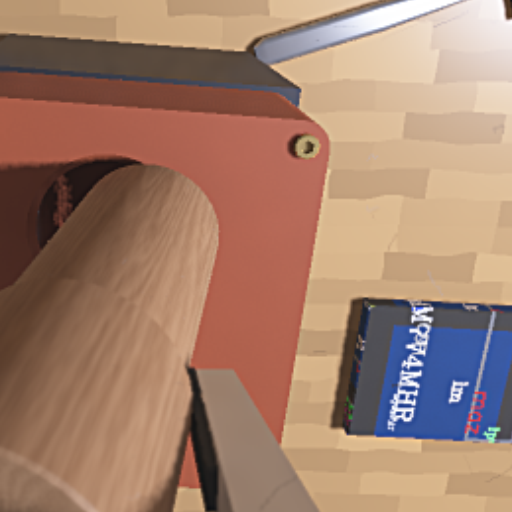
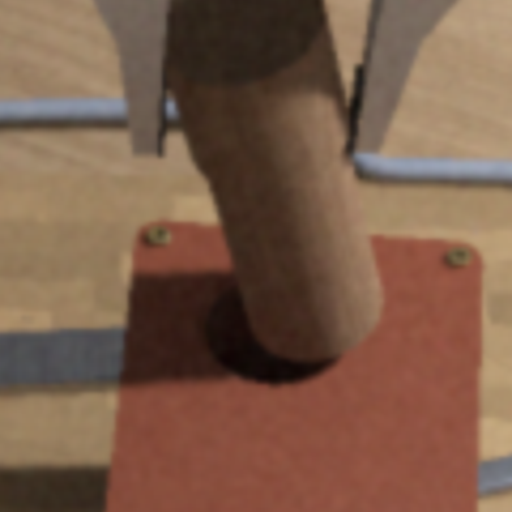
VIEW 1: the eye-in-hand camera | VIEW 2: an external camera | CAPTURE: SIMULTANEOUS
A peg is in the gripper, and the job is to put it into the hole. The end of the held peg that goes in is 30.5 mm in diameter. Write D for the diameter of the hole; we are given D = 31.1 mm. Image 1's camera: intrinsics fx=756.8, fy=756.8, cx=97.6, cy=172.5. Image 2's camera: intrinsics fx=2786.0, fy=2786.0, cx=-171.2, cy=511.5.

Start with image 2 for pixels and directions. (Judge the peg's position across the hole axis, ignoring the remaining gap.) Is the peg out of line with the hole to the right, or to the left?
right

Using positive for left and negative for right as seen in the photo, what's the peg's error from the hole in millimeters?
-9.4 mm

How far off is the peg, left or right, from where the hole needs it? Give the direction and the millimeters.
9.4 mm right

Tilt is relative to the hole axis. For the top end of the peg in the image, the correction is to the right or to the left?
right

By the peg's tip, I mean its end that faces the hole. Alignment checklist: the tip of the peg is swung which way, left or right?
right

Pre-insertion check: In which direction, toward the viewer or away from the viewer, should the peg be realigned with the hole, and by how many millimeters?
Toward the viewer, 2.7 mm
